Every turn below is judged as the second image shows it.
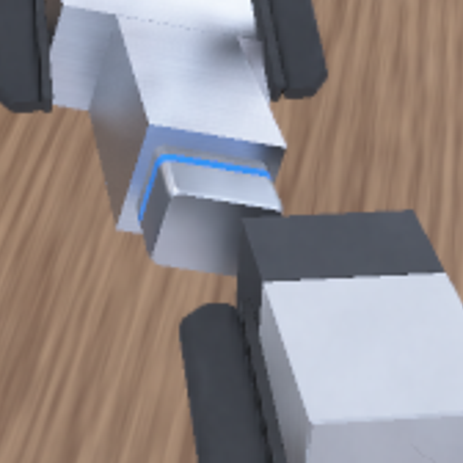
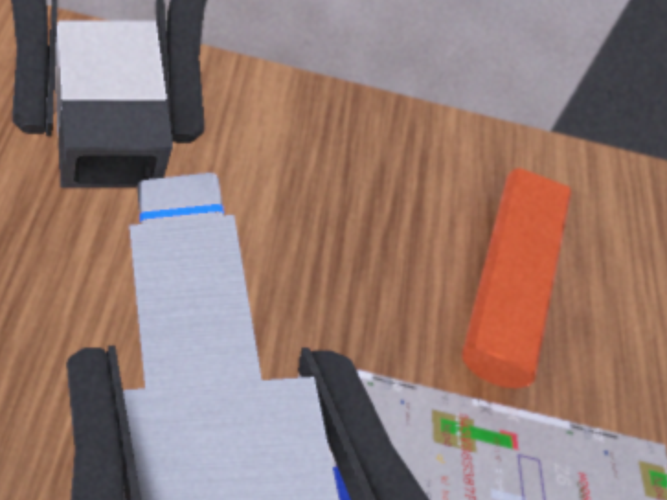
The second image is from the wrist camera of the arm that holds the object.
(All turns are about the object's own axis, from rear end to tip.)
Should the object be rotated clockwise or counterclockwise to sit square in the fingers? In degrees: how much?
clockwise, 15°
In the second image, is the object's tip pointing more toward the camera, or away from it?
away
